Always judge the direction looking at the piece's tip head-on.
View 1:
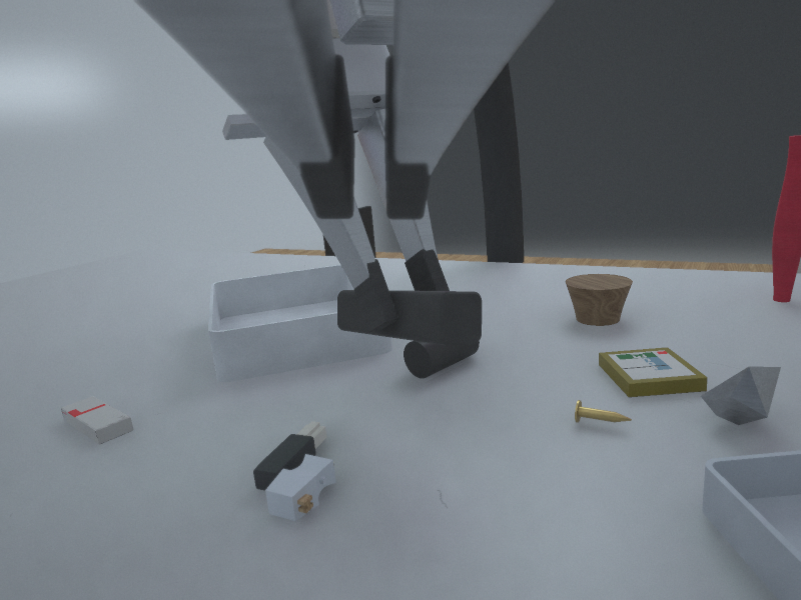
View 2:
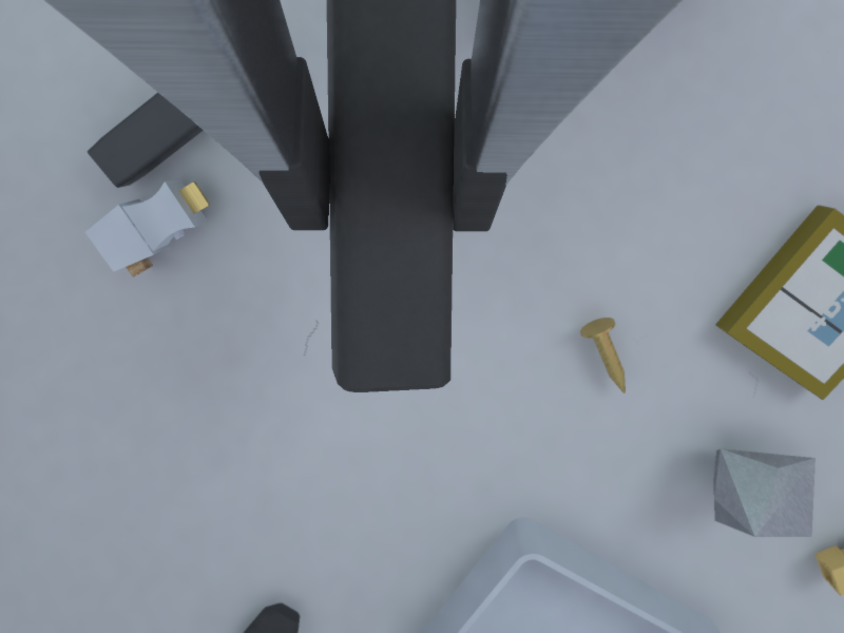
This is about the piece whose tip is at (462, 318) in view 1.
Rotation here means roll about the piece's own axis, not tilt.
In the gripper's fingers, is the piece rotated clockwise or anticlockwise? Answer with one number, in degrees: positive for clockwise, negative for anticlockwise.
12
